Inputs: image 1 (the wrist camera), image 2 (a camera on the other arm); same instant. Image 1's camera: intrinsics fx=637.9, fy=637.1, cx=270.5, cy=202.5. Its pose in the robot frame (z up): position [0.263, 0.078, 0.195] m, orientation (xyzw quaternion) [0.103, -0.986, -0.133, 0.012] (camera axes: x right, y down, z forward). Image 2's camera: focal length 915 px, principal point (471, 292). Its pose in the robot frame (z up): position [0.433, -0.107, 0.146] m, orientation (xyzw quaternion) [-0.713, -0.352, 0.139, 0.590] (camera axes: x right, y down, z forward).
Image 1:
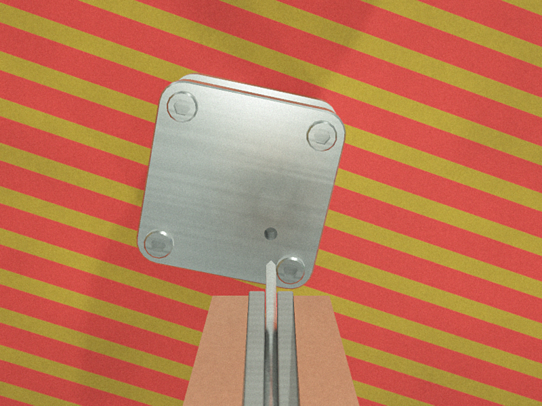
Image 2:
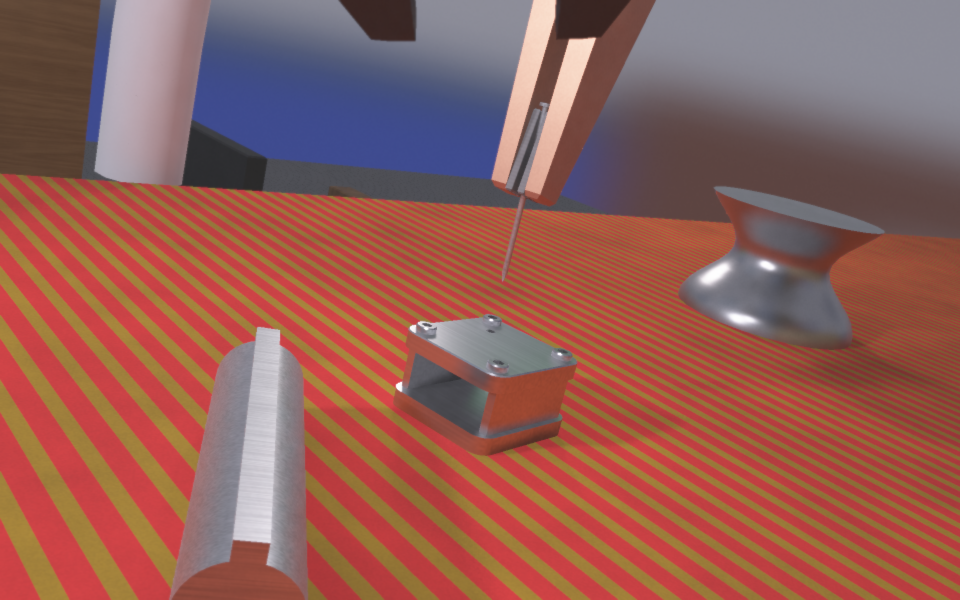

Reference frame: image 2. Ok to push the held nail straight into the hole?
Yes. It's lined up and straight, so push it straight in.
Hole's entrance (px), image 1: (270, 233)
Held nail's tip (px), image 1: (270, 261)
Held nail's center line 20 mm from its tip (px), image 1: (270, 304)
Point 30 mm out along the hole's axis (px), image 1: (270, 284)
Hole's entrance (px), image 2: (490, 331)
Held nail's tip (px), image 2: (502, 281)
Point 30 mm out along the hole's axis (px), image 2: (511, 245)
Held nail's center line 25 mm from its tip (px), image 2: (520, 207)
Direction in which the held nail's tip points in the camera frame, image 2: [-0.23, 0.94, 0.24]
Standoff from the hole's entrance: 18 mm
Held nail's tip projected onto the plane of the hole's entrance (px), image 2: (490, 331)
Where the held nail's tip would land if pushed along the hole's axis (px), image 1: (271, 234)

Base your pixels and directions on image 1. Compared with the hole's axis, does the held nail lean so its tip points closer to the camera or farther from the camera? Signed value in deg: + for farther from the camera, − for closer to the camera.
-1

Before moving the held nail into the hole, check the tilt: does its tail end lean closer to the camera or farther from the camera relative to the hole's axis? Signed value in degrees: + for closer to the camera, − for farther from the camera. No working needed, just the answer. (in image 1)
-1
